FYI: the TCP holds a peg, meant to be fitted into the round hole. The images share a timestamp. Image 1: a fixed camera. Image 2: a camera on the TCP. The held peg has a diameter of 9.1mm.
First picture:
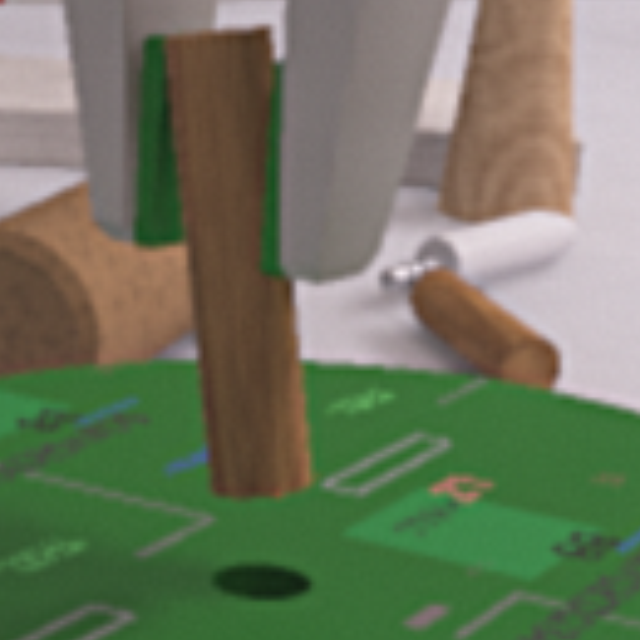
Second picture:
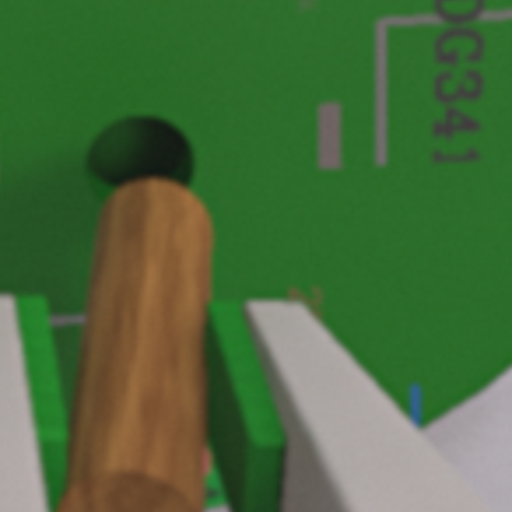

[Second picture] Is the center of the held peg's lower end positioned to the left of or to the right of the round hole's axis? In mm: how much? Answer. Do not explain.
left, 0.3 mm

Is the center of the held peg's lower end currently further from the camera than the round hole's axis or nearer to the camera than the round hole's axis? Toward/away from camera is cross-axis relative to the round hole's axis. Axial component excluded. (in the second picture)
further

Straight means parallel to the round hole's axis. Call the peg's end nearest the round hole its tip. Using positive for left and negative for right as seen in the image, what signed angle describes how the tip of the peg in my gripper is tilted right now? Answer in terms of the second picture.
-9°
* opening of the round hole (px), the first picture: (261, 581)
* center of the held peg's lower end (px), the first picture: (260, 485)
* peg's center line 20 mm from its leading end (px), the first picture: (239, 259)
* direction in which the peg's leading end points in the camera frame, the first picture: [0.09, 0.92, 0.37]
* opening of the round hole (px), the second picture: (140, 165)
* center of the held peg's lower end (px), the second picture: (154, 231)
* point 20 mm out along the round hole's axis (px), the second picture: (172, 285)
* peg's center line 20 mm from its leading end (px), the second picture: (142, 366)
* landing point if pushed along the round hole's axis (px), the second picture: (140, 177)
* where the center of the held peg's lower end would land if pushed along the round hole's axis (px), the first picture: (255, 585)

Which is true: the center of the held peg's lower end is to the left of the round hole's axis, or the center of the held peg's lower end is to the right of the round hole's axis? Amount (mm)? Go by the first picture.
left, 0.6 mm
